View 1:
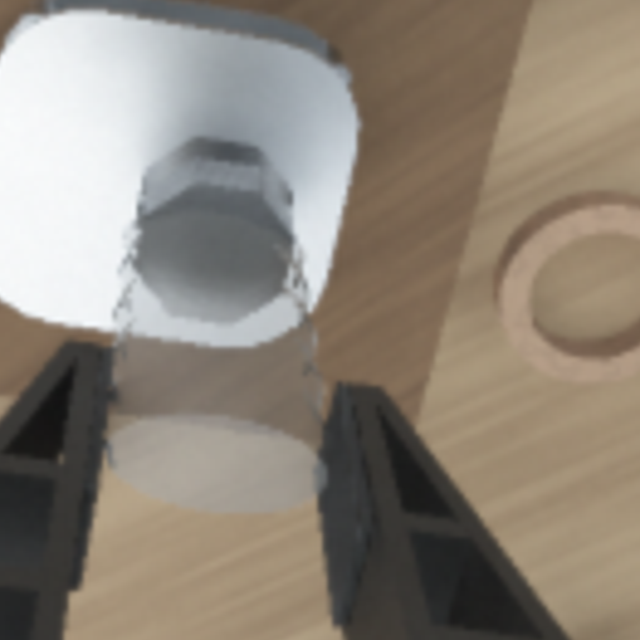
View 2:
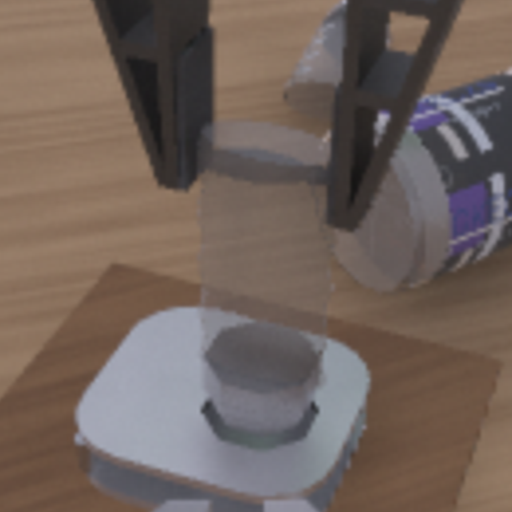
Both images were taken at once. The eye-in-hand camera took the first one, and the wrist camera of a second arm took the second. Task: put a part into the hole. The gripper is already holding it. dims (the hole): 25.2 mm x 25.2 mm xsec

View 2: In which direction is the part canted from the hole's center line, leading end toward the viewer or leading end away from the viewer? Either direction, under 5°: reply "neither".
neither
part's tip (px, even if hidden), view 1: (213, 213)
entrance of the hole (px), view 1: (213, 209)
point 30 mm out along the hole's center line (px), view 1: (214, 301)
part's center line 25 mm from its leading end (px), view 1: (214, 289)
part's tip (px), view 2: (260, 405)
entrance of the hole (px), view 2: (260, 410)
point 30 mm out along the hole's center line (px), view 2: (263, 305)
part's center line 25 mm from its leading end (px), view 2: (263, 318)
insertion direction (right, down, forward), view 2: [-0.06, 0.72, 0.69]
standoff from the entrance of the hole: 1.5 mm
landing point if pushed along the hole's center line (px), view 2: (260, 410)
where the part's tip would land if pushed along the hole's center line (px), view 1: (213, 209)
